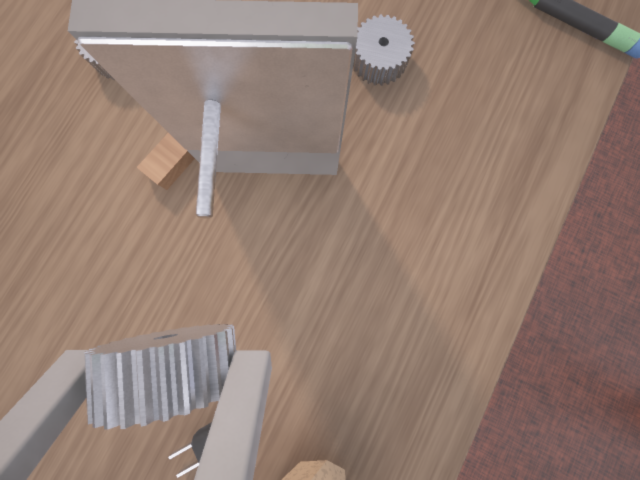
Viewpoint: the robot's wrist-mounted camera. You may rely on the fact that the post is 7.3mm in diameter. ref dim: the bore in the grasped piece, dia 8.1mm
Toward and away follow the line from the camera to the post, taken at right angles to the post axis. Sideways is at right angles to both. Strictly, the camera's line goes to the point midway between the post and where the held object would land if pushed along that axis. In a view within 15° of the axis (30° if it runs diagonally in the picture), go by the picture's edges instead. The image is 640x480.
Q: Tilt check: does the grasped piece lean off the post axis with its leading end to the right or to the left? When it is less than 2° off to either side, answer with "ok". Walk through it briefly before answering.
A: Leading end at (165, 336)
20 mm back along its center line: (169, 395)
If it were straight, that would be at (160, 396)
The difference has a component of 9.4 px to the right
At about 3.18 px/mm, that's 9.4 / 3.18 = 3.0 mm
Its back end leans asin(3.0 / 20) = 9° that way, so its leading end points to the left
Final answer: left

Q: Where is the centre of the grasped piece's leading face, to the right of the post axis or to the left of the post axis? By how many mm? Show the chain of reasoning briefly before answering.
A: Leading end at (165, 336), post at (204, 217)
Gap along the axis ≈ 48.3 mm
Pushed straight on, it lands at (177, 204)
Its miss has a component of 27.4 px to the left
Scale that way ≈ 2.61 px/mm
Offset = 27.4 / 2.61 = 10.5 mm
Final answer: left, 10.5 mm

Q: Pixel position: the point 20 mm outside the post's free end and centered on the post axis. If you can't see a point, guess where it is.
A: (200, 261)

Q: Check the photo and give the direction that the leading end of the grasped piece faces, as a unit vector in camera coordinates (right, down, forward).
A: [-0.13, -0.99, 0.11]
